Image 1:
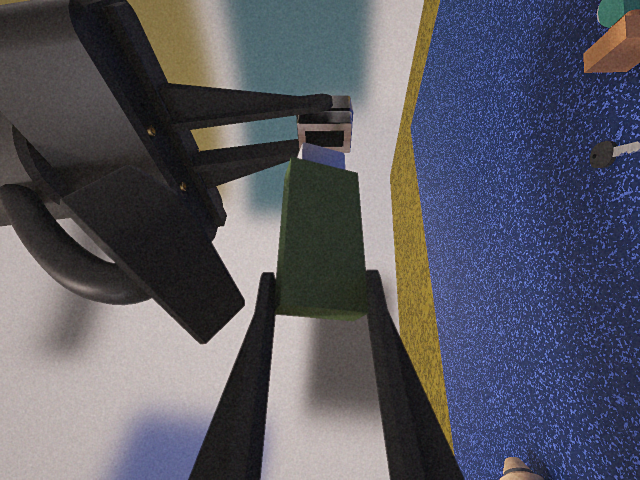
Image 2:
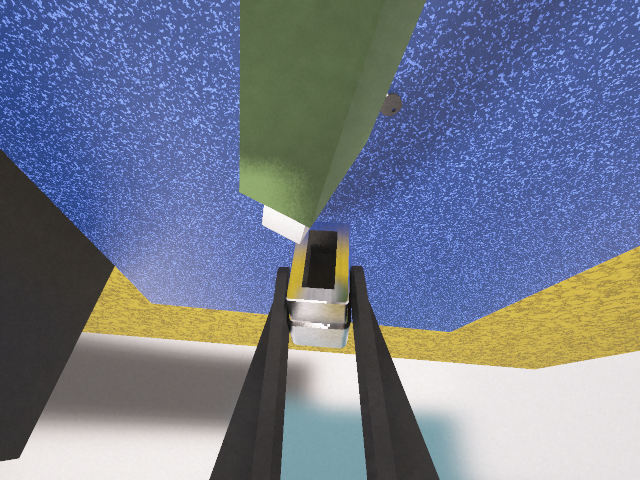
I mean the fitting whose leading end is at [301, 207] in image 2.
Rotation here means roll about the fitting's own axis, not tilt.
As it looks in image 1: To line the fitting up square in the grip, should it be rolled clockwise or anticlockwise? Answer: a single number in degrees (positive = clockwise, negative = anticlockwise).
-19
